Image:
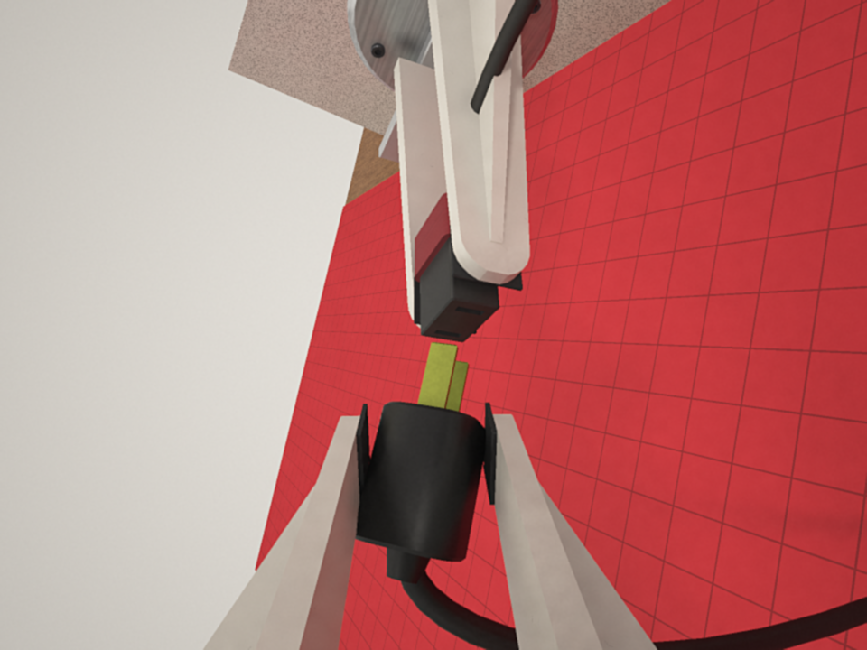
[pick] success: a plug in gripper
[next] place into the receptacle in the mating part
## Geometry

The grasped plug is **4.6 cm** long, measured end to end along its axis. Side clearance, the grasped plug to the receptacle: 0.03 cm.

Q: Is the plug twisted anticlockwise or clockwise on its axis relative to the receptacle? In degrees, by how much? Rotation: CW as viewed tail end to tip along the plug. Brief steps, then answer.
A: Across its tip, its midline runs from (439, 351) to (463, 354)
Matched to the receptacle, that would run from (439, 349) to (463, 356)
So it's rolled about 36° anticlockwise
Answer: Anticlockwise, 36°
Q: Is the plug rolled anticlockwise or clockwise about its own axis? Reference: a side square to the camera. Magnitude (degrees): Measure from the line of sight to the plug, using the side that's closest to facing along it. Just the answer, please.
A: Anticlockwise, 17°
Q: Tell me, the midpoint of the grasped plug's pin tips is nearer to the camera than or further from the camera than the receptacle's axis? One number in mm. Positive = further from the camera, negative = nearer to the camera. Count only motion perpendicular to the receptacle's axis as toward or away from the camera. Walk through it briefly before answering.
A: Tip at (451, 352), receptacle at (458, 322)
Gap along the axis ≈ 6.2 mm
Pushed straight in, it lands at (450, 330)
Its miss has a component of 7.0 px further from the camera
Scale that way ≈ 1.86 px/mm
Offset = 7.0 / 1.86 = 3.8 mm
Answer: +3.8
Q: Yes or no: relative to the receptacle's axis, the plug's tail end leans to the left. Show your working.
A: Tip at (451, 352)
30 mm back along its center line: (424, 477)
If it were straight, that would be at (455, 477)
The difference has a component of 31.0 px to the left
At about 4.49 px/mm, that's 31.0 / 4.49 = 6.9 mm
Its tail end leans asin(6.9 / 30) = 13° that way, so its tip points to the right
Answer: Yes
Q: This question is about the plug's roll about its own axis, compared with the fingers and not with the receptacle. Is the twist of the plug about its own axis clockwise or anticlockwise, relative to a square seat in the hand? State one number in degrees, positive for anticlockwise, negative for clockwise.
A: +16
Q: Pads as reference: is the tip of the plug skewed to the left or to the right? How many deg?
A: Right, 13°
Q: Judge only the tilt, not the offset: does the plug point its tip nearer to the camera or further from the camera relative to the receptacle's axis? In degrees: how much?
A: Nearer, 7°
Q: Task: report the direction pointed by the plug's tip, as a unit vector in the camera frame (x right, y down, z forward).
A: [0.21, -0.92, 0.33]
